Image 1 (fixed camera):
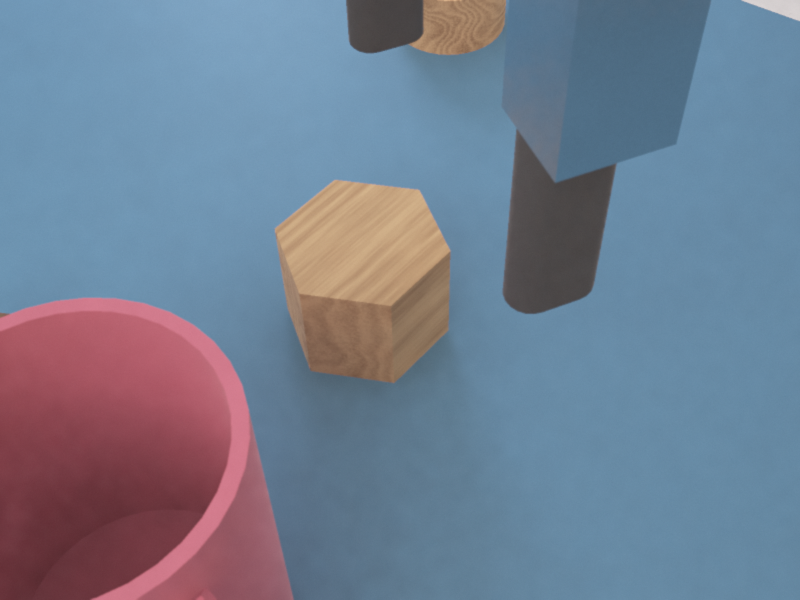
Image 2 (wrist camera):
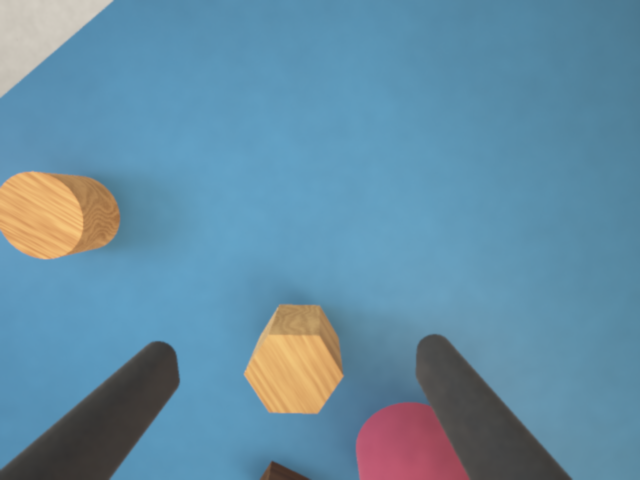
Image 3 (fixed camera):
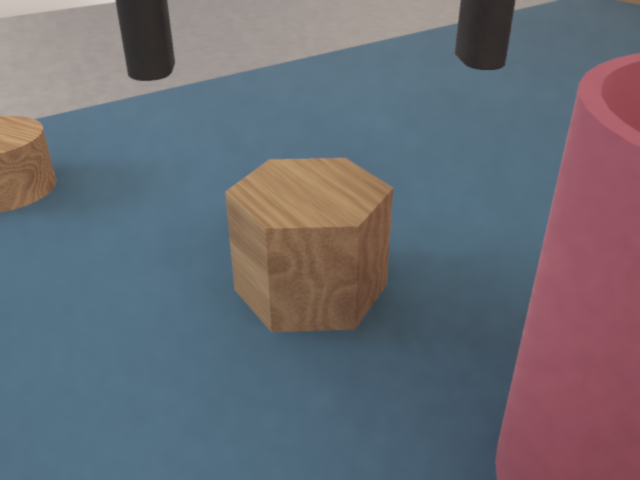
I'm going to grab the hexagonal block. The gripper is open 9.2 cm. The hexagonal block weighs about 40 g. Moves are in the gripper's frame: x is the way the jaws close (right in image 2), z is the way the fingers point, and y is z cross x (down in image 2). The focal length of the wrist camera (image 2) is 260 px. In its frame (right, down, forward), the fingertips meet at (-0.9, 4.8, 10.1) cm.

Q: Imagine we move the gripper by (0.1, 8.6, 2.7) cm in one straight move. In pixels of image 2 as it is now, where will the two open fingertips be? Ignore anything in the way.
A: (224, 477) and (393, 473)

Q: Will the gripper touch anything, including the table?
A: Yes.
